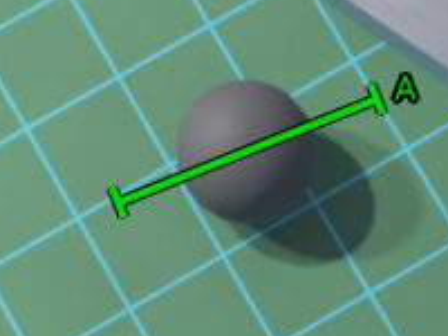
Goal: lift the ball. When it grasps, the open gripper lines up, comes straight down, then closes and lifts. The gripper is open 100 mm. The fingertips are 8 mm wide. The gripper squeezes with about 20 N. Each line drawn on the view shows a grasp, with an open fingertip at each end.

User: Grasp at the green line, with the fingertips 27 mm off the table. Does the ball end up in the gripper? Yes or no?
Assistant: Yes
